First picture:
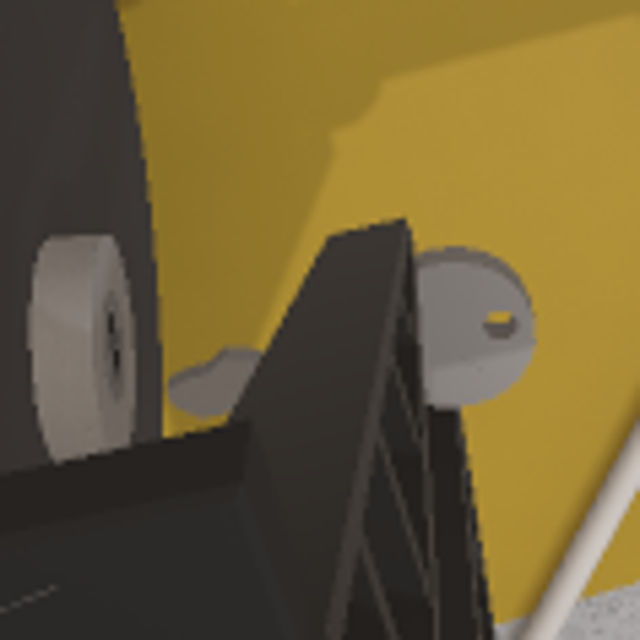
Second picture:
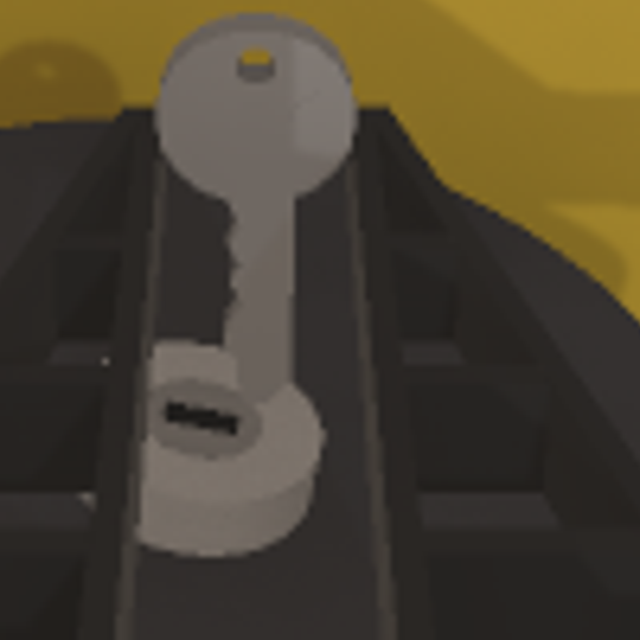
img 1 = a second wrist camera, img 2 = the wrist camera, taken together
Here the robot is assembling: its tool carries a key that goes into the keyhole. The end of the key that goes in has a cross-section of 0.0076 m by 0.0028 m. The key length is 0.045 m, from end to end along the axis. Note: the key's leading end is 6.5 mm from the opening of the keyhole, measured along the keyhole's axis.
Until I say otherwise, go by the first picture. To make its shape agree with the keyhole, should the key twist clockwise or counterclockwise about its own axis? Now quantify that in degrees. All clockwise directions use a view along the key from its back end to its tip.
Can't tell exactly from this view: probably between 21° clockwise and 10° counterclockwise. A closer look or another angle would help.
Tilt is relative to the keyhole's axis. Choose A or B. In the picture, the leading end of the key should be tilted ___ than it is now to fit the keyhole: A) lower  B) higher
B
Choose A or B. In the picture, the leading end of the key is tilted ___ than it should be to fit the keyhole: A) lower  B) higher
A
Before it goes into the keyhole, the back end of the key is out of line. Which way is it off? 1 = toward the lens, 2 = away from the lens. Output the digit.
1
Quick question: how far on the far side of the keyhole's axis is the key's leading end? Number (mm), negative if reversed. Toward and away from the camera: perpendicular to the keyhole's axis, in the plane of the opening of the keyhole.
-0.3
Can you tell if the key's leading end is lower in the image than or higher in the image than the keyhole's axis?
lower
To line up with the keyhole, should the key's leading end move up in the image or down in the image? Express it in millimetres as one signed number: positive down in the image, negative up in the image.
-6.0
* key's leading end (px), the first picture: [170, 391]
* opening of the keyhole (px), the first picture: [114, 345]
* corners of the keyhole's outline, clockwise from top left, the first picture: [111, 307], [121, 370], [116, 383], [107, 320]
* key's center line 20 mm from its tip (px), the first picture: [330, 355]
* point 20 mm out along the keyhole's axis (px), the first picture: [279, 331]
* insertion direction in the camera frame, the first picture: [-1.00, 0.09, 0.01]
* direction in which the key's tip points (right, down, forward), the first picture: [-0.97, 0.23, 0.10]
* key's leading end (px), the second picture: [255, 394]
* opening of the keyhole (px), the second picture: [201, 418]
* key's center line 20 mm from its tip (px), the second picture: [255, 235]
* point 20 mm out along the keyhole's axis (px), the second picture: [231, 263]
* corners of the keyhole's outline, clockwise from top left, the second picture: [165, 400], [240, 415], [236, 436], [161, 420]
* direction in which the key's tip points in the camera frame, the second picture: [0.00, 0.92, 0.39]
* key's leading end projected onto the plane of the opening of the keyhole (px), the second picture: [245, 444]
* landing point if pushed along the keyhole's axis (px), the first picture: [116, 396]
